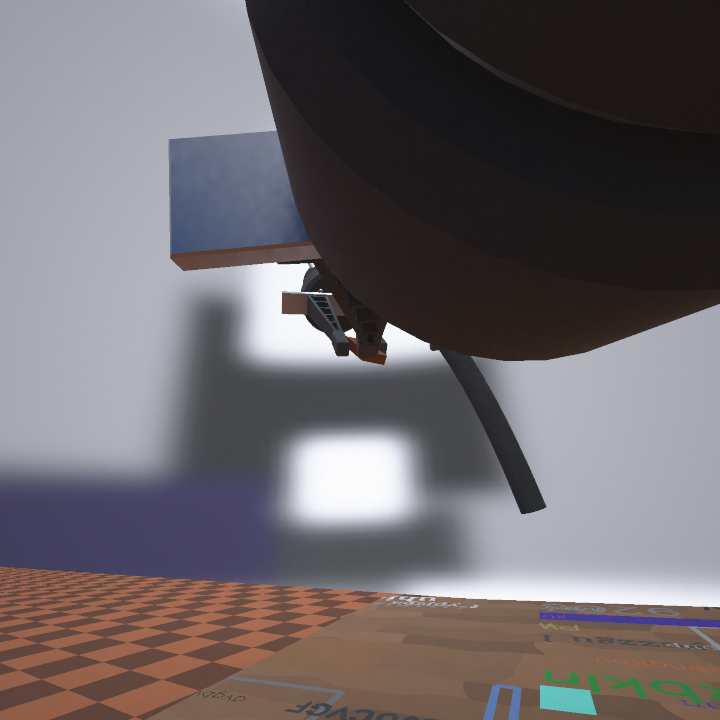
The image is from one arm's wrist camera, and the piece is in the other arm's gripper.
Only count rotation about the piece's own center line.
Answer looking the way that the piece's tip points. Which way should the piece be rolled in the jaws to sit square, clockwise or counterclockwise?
Clockwise

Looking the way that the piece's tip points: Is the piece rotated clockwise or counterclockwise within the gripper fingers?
Counterclockwise
